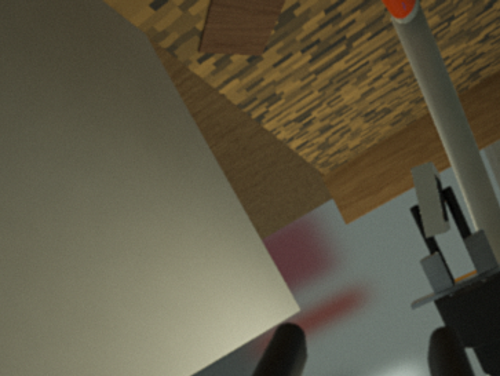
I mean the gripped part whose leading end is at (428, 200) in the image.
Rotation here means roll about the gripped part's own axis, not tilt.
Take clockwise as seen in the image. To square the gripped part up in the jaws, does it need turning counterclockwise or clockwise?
counterclockwise
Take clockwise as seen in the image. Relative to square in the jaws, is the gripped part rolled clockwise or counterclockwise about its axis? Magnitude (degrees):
clockwise, 12°
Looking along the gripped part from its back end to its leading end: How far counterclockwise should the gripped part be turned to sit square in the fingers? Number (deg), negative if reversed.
-12
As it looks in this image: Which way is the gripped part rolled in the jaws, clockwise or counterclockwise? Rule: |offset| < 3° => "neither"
clockwise
